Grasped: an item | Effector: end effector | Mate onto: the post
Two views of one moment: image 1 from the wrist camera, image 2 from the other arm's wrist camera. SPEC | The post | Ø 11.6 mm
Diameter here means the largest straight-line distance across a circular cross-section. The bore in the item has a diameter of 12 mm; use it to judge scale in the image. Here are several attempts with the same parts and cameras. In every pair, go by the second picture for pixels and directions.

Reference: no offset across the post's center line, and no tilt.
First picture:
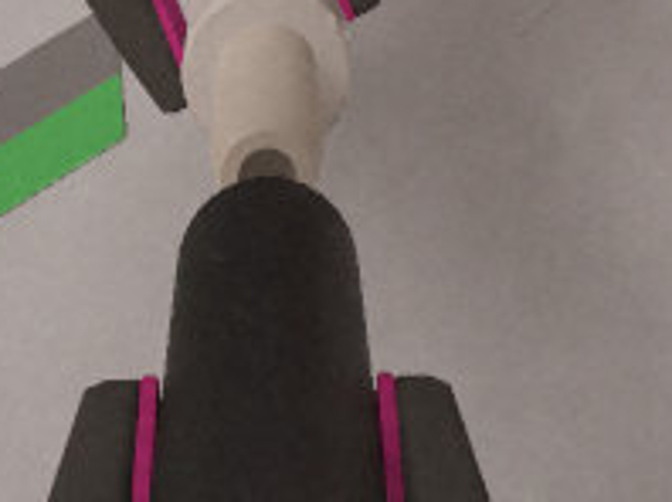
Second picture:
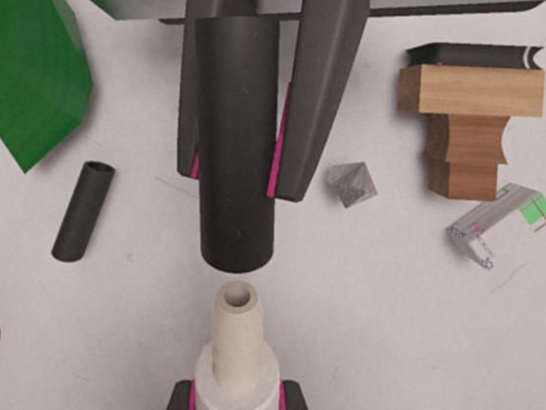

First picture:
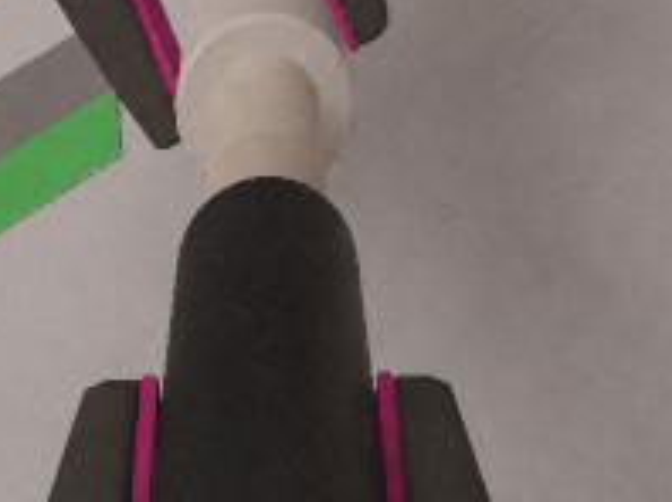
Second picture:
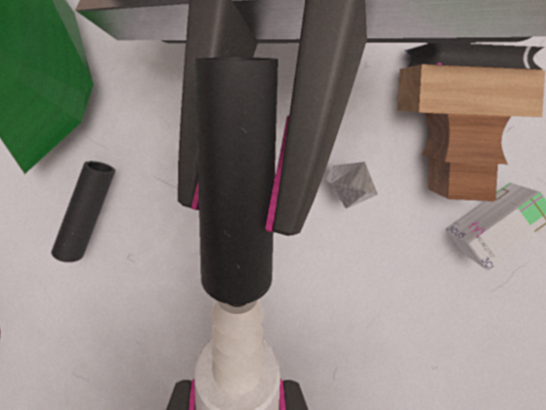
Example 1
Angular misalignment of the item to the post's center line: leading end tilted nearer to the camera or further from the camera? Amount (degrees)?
0 degrees

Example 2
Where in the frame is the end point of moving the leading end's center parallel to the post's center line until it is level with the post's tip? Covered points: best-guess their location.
(236, 296)

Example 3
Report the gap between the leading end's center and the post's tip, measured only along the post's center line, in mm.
5 mm
